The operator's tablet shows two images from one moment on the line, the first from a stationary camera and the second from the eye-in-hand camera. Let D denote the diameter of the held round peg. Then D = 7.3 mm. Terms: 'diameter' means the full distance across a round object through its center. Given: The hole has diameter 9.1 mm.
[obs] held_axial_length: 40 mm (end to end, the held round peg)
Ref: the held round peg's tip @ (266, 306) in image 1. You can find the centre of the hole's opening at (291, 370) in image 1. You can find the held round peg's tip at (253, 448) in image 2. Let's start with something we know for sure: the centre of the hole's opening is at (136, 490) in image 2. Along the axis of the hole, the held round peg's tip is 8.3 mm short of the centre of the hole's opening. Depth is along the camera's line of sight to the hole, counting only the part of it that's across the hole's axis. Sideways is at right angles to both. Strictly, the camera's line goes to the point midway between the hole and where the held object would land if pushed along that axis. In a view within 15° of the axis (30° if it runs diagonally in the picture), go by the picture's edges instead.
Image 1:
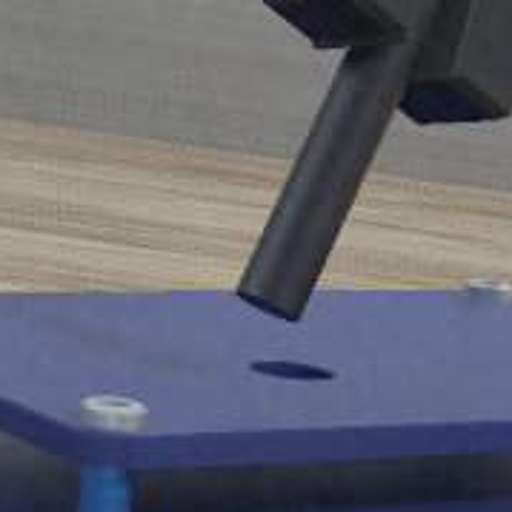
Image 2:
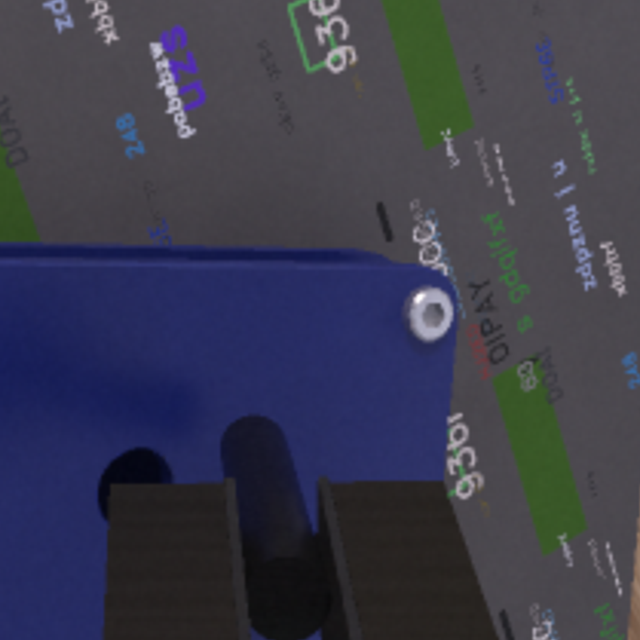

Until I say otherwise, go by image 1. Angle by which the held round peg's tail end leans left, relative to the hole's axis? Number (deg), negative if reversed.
-18
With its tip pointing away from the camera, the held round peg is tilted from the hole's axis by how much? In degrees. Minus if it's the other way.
-19
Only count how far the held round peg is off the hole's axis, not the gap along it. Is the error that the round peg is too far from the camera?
No
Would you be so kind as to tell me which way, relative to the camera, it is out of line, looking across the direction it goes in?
Toward the camera
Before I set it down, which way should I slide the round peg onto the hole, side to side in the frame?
Right
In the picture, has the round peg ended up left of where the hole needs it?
Yes
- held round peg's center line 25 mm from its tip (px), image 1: (367, 88)
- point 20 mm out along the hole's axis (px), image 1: (313, 184)
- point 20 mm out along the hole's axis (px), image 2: (224, 549)
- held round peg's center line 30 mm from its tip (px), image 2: (276, 553)
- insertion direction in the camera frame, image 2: [-0.45, -0.08, 0.89]
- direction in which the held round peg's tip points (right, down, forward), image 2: [-0.01, -0.10, 1.00]
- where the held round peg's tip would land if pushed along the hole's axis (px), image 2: (216, 428)
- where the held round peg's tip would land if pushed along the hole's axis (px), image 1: (257, 385)
